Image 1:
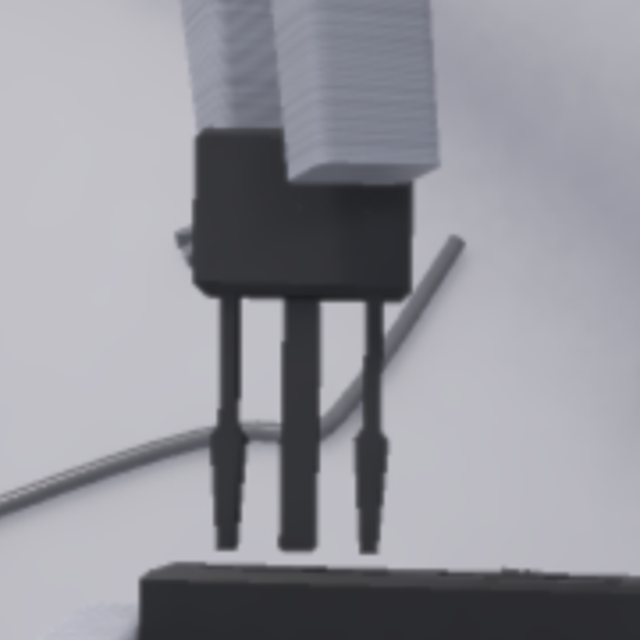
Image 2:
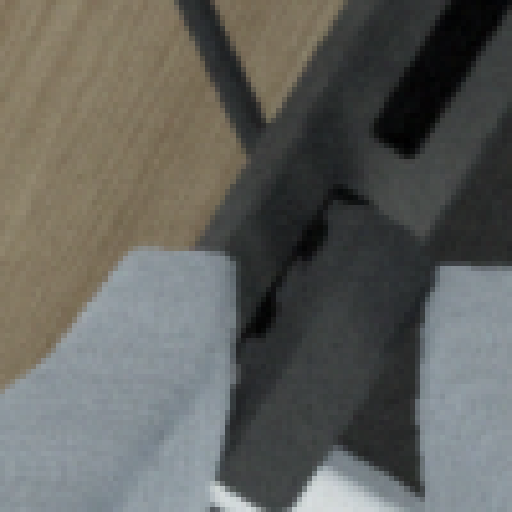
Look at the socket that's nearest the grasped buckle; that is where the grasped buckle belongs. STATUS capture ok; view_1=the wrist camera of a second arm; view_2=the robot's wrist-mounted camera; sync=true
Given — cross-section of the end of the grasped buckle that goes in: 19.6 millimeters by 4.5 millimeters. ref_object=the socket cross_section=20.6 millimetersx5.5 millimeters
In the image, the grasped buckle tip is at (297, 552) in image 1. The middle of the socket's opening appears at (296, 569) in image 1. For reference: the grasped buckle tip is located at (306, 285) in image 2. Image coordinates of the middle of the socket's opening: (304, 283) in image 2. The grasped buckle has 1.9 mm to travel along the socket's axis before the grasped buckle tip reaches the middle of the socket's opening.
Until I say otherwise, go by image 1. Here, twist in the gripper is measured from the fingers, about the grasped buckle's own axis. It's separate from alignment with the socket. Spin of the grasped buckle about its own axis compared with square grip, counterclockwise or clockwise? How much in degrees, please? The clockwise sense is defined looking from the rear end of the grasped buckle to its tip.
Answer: 29 degrees clockwise
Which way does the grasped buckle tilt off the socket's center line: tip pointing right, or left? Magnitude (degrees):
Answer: 0 degrees
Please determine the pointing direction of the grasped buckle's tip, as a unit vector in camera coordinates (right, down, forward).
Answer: [-0.03, 1.00, 0.09]
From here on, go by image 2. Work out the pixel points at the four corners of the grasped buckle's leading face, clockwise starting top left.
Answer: (335, 197), (374, 221), (278, 372), (239, 349)
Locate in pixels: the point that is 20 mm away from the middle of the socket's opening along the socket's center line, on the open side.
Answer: (311, 316)
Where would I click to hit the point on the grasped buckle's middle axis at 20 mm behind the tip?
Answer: (313, 319)
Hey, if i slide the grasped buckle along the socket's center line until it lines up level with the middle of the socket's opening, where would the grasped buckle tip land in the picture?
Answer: (306, 282)
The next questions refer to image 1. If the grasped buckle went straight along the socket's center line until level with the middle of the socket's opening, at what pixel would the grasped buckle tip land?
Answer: (297, 569)
